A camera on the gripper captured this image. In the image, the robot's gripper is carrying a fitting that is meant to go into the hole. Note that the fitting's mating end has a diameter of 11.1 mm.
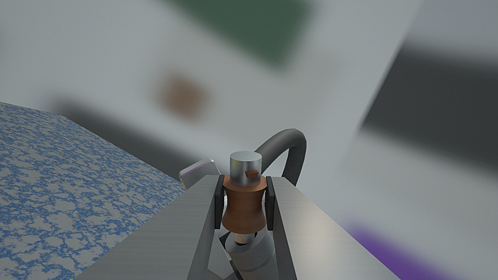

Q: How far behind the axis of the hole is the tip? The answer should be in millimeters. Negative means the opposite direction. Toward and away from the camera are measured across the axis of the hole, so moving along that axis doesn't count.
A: -3.8

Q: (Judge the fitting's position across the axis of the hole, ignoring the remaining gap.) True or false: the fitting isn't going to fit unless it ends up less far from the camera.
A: False

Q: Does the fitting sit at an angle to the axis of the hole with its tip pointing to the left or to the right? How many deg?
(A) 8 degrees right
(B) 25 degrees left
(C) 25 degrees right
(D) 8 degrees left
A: B

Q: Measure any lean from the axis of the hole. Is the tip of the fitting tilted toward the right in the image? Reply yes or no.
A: no

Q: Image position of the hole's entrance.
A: [245, 235]

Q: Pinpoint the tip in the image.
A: [243, 236]

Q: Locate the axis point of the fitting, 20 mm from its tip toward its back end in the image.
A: [244, 200]

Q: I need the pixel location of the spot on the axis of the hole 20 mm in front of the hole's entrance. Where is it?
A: [228, 204]

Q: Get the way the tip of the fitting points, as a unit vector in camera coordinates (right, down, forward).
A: [-0.03, 0.96, 0.26]

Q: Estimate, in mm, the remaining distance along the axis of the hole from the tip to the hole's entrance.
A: 2.5 mm

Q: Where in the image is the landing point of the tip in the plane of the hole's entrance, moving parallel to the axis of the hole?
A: [245, 240]

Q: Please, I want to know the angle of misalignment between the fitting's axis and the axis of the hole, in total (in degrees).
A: 26
